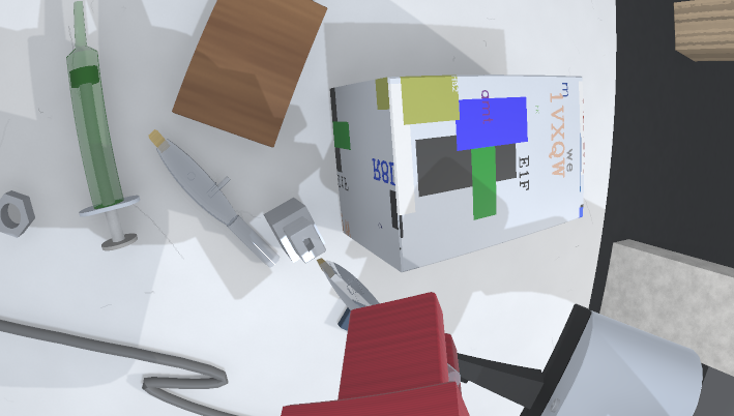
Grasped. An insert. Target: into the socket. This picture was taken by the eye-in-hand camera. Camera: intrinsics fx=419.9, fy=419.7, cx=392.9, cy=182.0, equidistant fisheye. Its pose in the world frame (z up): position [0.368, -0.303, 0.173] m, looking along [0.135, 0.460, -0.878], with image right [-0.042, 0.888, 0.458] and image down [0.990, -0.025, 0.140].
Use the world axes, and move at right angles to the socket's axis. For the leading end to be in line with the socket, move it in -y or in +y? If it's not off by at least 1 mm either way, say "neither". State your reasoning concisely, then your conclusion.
Move right ≈ -2.9 mm, along [-0.05, 1.00, 0.00]
Move down in the image ≈ -6.2 mm, along [1.00, 0.05, 0.00]
y: -2.9 × 1.0 + -6.2 × 0.05 = -3.2 mm
Final answer: -y
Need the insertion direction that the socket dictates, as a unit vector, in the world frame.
[0.00, 0.00, -1.00]
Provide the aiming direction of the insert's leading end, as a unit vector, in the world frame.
[-0.08, -0.08, -0.99]
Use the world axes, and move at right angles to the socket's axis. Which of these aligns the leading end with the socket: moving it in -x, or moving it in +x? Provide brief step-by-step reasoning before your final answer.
Move right ≈ -2.9 mm, along [-0.05, 1.00, 0.00]
Move down in the image ≈ -6.2 mm, along [1.00, 0.05, 0.00]
x: -2.9 × -0.05 + -6.2 × 1.0 = -6.1 mm
Final answer: -x
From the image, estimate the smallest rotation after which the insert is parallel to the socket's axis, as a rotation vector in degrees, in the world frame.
[4, -5, 0]
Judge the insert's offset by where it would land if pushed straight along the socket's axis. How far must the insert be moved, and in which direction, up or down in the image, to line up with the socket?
6.2 mm up
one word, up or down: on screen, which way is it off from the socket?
down
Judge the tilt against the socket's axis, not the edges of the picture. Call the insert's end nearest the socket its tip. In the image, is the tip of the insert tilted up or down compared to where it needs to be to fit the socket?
up
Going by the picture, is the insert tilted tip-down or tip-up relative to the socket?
tip-up
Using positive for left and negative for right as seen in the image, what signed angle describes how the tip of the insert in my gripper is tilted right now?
4°
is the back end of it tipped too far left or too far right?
right
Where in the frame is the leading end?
[320, 262]
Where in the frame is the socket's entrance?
[308, 244]
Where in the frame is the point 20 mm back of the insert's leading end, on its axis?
[343, 284]
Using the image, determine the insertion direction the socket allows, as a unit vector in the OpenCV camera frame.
[-0.46, -0.14, 0.88]
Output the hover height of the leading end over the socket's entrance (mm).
3.8 mm
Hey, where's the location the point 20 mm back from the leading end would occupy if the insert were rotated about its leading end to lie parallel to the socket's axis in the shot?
[338, 280]
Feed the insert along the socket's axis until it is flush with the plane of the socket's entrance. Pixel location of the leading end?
[317, 258]
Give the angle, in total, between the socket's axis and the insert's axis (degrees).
6°
